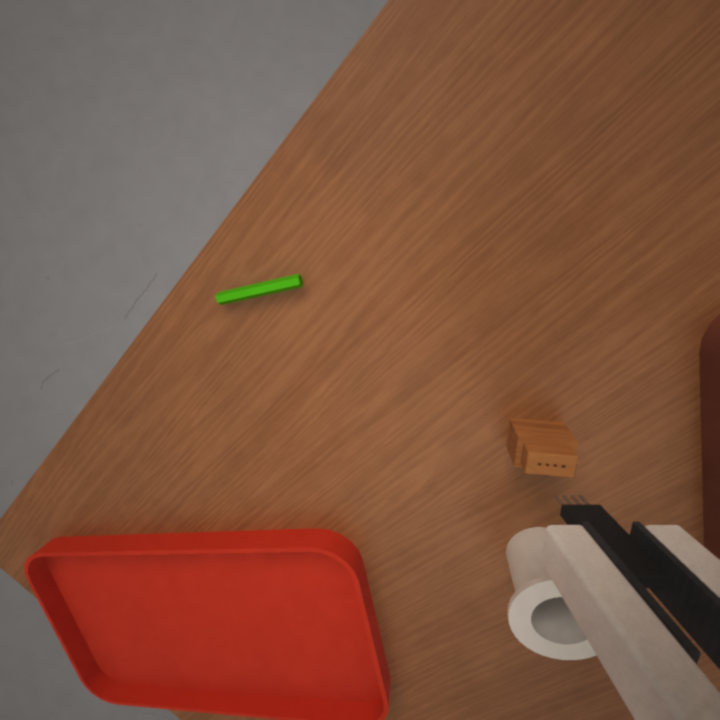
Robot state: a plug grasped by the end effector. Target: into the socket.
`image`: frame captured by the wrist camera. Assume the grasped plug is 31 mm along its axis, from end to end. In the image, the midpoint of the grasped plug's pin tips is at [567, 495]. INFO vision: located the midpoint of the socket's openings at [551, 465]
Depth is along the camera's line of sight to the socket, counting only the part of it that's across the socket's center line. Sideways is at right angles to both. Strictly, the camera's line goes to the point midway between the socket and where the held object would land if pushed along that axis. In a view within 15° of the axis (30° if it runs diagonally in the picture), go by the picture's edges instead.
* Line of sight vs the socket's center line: 35.3°
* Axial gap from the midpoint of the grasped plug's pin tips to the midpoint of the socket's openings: 16.4 mm
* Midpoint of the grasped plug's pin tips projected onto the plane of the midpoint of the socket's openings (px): [551, 466]
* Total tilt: 10.3°
